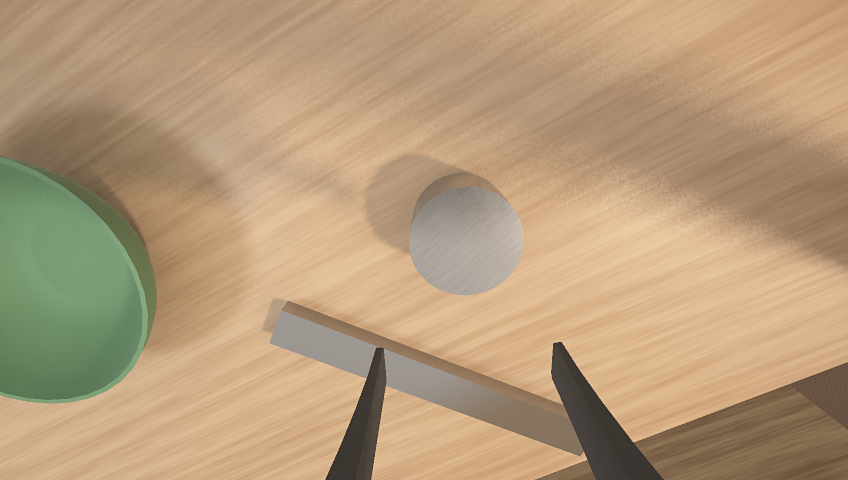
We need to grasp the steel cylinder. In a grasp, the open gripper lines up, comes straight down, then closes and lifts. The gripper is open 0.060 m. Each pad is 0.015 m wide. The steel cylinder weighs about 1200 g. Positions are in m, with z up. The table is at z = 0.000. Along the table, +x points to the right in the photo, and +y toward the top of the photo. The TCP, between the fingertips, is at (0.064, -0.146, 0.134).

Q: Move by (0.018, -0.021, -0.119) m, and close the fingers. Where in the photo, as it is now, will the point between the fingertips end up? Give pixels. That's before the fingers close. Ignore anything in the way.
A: (478, 276)

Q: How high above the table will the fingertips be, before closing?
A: 0.015 m

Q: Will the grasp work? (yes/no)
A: no

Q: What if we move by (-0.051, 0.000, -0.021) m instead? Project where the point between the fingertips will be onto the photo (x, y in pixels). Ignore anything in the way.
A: (338, 327)

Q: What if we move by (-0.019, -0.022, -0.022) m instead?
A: (417, 372)

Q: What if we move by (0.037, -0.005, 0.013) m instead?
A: (584, 398)
